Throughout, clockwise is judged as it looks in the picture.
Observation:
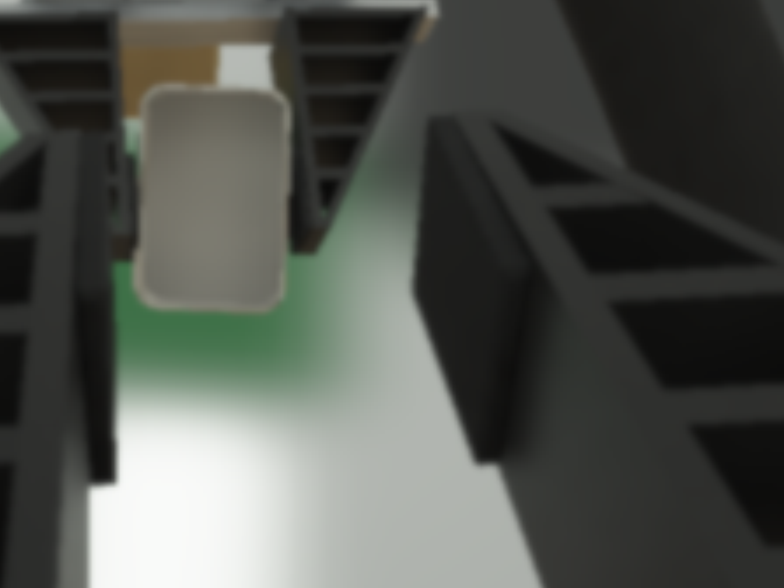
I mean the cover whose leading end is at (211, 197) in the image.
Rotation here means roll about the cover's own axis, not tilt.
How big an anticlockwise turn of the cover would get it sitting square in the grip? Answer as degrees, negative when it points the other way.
+4.1
